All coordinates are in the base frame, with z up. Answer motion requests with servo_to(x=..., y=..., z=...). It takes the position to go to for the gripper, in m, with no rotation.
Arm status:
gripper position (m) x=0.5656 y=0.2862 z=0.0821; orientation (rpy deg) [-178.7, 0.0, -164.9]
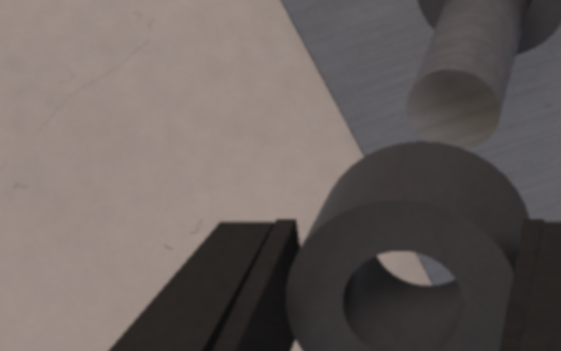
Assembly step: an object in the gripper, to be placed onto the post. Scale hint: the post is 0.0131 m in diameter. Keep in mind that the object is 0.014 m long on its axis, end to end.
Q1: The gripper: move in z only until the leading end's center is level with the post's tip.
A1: servo_to(x=0.5656, y=0.2862, z=0.0612)
